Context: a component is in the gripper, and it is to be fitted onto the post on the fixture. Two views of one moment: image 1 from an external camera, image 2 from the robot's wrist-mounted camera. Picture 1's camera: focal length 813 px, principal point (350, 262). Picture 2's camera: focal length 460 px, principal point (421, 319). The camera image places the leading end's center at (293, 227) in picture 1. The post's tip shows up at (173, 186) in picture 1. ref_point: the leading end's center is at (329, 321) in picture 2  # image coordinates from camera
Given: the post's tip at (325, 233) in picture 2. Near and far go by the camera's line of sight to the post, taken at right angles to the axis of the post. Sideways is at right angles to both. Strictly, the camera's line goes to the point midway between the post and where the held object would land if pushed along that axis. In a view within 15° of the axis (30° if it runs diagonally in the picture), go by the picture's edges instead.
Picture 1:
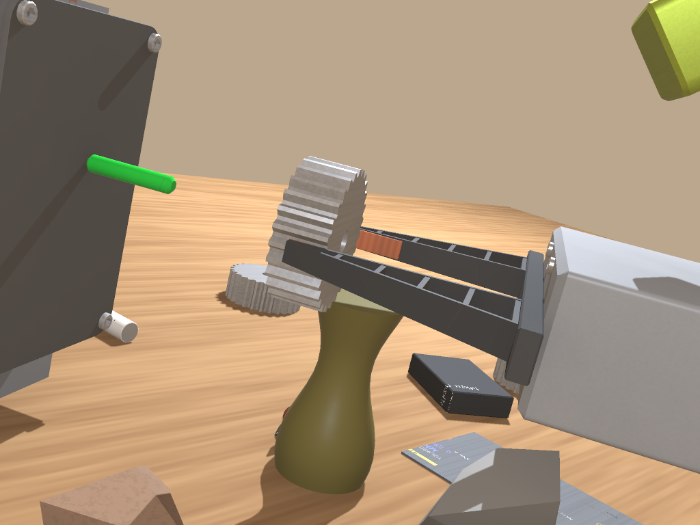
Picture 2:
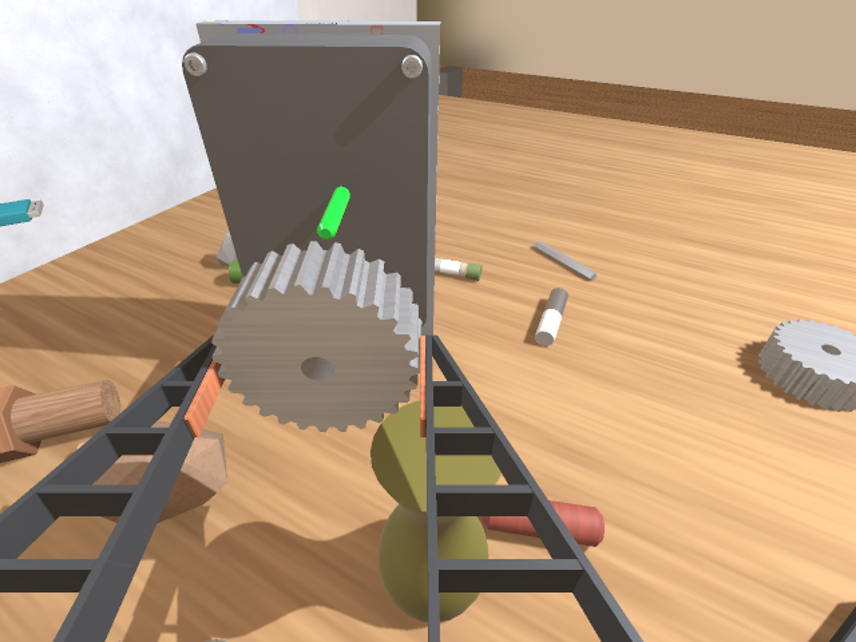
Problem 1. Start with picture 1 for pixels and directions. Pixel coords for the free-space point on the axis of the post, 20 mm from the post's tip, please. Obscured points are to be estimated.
(228, 201)

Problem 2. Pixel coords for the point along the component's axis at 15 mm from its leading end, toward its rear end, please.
(336, 239)

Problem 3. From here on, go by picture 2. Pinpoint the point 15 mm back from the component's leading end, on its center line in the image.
(319, 361)

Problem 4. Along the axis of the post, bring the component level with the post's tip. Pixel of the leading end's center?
(353, 244)

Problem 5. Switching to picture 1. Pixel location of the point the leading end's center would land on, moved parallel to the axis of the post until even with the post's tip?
(183, 196)

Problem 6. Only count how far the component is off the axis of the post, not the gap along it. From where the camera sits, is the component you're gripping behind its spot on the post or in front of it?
Behind

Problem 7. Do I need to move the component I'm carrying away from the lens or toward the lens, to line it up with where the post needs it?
I need to move it toward the lens.

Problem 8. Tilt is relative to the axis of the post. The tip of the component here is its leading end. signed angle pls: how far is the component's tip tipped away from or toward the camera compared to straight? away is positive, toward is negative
-2.5°

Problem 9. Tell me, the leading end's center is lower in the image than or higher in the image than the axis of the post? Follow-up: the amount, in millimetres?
lower, 2 mm

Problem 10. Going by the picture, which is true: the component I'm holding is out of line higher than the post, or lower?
lower
